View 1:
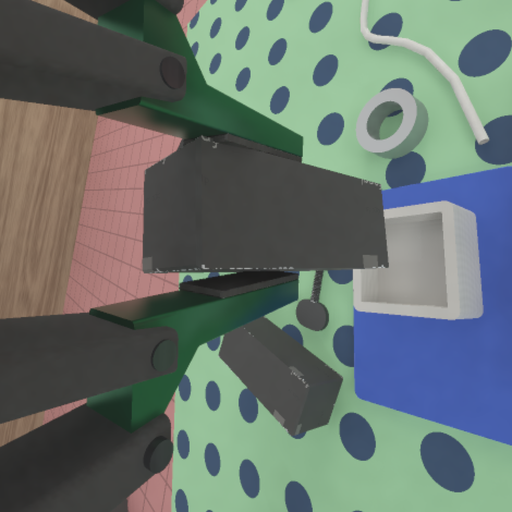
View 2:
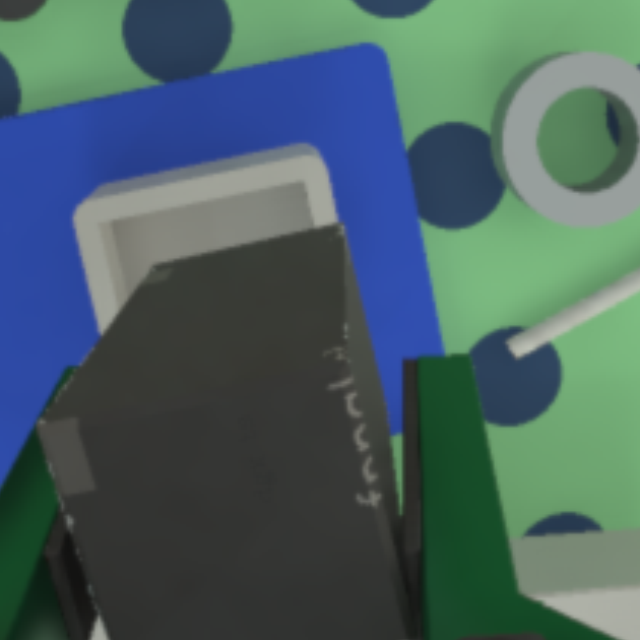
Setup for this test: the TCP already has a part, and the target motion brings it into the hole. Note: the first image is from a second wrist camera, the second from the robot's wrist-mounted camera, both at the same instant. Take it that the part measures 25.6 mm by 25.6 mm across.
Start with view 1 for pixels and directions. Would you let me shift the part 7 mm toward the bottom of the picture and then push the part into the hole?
No. Tilt the part's back end 4 degrees toward the top of the picture, pivoting on its tip. Then make that move, and slide it straight in.

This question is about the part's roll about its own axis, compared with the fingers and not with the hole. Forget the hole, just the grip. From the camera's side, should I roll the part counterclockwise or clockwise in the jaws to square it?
clockwise
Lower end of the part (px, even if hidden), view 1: [350, 230]
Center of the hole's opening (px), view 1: [398, 259]
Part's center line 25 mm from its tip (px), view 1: [299, 224]
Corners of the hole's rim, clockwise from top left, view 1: [360, 221], [441, 211], [447, 307], [361, 301]
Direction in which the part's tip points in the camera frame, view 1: [0.77, 0.08, 0.63]
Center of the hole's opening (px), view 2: [223, 303]
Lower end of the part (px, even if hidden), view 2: [271, 334]
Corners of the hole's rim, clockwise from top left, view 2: [98, 223], [304, 180], [346, 380], [146, 421]
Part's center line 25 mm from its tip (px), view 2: [259, 390]
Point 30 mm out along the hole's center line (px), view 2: [217, 352]
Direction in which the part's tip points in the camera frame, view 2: [-0.05, -0.13, 0.99]
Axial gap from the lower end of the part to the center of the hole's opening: 29 mm
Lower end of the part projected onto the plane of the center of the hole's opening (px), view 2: [268, 288]
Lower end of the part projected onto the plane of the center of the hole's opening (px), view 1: [395, 240]

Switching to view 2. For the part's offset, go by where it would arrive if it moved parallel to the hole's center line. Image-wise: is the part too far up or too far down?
Too far up

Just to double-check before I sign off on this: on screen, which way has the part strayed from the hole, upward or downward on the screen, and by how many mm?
Upward, 2 mm
